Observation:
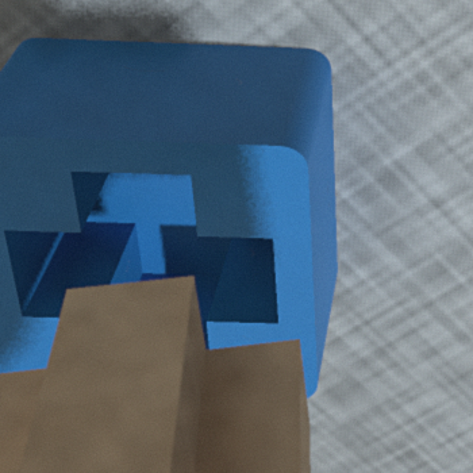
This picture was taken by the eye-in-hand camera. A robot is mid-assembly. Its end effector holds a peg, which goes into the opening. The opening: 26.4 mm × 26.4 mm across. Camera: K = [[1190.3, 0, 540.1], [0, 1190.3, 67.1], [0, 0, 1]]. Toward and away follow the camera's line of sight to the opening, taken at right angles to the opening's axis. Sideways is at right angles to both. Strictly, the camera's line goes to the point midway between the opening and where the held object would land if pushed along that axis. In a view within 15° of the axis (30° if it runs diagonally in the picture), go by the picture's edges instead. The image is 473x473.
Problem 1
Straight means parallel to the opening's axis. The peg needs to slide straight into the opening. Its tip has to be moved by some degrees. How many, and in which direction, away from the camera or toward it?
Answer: 6 degrees, toward the camera.
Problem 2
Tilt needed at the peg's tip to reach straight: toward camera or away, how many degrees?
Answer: Toward, 6°
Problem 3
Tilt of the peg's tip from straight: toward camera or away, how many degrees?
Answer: Away, 6°
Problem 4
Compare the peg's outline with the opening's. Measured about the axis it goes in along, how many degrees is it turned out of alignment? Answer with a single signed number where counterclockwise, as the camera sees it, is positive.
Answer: +3 degrees
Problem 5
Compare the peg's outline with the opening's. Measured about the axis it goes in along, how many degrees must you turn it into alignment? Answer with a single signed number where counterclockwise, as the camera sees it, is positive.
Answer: -3 degrees
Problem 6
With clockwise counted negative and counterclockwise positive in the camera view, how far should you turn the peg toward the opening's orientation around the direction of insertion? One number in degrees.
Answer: -3°
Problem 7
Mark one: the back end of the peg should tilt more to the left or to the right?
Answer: left
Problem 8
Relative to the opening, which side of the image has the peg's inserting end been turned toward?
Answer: Left
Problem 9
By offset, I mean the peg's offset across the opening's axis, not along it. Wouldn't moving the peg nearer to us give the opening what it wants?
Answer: No
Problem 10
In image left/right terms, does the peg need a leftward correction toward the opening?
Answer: Yes
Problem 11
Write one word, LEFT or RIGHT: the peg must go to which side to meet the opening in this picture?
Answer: LEFT
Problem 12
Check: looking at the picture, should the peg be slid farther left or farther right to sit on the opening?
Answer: Farther left
